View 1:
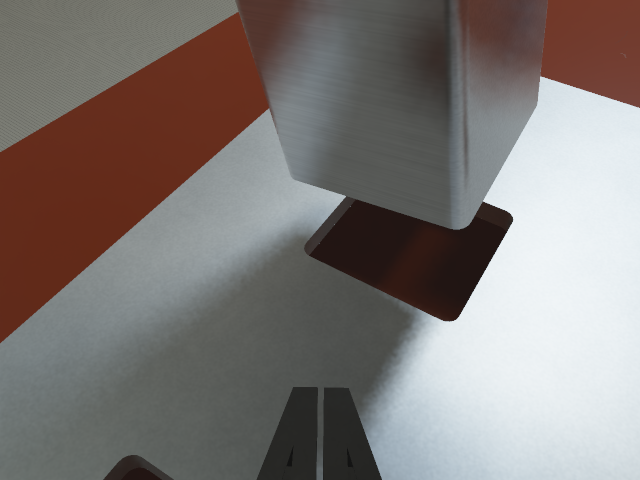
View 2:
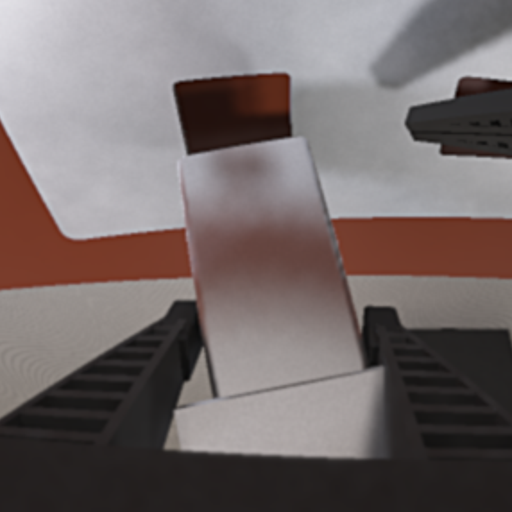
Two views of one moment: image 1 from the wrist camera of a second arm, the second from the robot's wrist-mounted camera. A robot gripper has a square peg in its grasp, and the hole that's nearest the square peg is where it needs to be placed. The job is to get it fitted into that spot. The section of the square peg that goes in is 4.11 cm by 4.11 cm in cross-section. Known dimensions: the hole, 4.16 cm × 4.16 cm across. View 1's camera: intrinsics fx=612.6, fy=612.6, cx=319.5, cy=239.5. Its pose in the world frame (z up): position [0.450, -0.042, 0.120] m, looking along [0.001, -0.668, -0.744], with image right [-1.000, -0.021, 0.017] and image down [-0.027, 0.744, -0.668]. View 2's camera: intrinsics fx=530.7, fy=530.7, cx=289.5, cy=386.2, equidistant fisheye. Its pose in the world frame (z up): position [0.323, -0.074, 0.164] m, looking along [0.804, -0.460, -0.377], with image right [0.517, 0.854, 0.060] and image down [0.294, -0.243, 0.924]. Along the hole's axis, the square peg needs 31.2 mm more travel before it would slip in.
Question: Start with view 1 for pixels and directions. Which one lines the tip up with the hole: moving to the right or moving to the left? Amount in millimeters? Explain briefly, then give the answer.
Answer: Tip at (413, 140), hole at (411, 232)
Gap along the axis ≈ 31.2 mm
Pushed straight in, it lands at (397, 237)
Its miss has a component of 12.8 px to the left
Scale that way ≈ 3.94 px/mm
Offset = 12.8 / 3.94 = 3.2 mm
Final answer: Right, 3.2 mm

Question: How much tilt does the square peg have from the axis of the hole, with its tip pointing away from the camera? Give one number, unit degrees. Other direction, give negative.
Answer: 5

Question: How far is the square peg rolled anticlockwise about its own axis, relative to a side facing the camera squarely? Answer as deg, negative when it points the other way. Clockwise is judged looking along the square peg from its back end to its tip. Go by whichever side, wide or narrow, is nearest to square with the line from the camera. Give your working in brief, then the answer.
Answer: Across its tip, its midline runs from (336, 121) to (501, 162)
Square to the camera, that would run from (324, 151) to (507, 129)
So it's rolled about 30° clockwise
Final answer: -30

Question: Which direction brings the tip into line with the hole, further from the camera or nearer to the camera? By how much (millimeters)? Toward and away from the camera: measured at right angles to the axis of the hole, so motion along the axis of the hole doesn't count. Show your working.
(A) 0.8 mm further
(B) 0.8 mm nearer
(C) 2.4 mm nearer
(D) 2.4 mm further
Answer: View 1: tip at (413, 140), hole at (411, 232)
View 2: tip at (245, 181), hole at (235, 120)
Let g be the gap along the axis, d the offset away from view 1's camera, and s the offset to the right in view 1
s ≈ -3.2 mm
In view 1 it looks 19.8 mm out along the axis: 0.69 g + 0.73 d + 0.01 s = 19.8
In view 2 it looks 3.5 mm across the axis (right is positive): -0.91 d - 0.41 s = 3.5
Solving: g = 31.3 mm, d = -2.4 mm
Final answer: D

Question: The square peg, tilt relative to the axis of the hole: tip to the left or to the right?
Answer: Right

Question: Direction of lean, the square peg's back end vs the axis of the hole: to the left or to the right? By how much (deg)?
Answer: Left, 11°
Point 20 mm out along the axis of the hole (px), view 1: (422, 174)
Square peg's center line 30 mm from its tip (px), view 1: (401, 15)
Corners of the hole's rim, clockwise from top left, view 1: (378, 159), (516, 215), (453, 326), (299, 251)
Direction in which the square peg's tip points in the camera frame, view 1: [0.19, 0.63, 0.76]
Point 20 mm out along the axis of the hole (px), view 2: (235, 155)
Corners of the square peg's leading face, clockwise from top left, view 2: (178, 157), (305, 135), (301, 203), (196, 222)
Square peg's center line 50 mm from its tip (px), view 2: (273, 316)
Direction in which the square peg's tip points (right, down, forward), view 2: [-0.20, -0.95, 0.22]
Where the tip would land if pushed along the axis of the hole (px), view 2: (245, 124)
